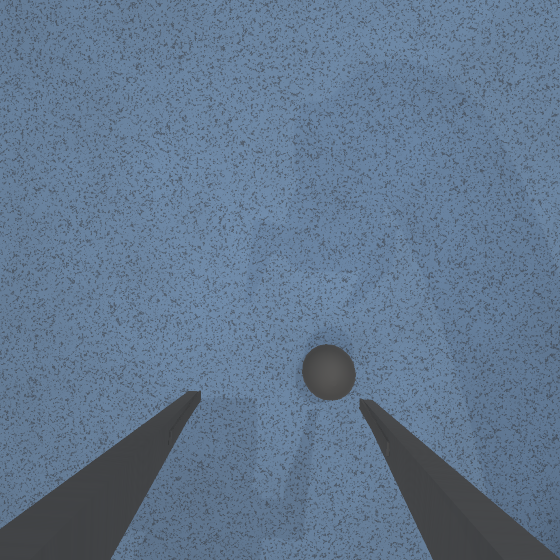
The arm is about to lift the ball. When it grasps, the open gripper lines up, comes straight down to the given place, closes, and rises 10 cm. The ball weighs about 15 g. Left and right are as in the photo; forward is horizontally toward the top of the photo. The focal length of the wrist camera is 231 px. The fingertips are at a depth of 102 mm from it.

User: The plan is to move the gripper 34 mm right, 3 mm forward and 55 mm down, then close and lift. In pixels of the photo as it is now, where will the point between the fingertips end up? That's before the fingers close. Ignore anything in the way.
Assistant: (331, 352)

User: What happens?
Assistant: A finger catches its edge, and pushes it aside.

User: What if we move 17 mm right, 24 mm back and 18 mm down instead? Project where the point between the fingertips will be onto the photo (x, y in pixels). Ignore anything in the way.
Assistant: (313, 427)

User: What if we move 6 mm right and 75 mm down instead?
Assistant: (289, 347)

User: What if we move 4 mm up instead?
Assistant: (279, 404)

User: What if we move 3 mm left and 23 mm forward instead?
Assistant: (271, 348)

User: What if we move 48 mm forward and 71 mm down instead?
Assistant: (281, 285)

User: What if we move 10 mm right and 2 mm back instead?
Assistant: (301, 403)

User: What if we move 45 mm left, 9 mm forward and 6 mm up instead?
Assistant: (170, 384)
